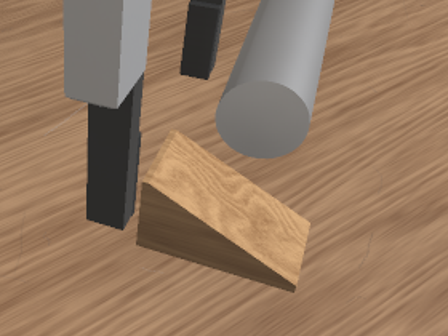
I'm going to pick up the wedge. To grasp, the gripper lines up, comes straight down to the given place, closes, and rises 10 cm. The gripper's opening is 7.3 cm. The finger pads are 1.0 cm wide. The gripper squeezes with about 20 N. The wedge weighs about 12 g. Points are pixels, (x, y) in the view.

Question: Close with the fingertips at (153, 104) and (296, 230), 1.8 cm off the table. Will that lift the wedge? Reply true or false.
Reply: false
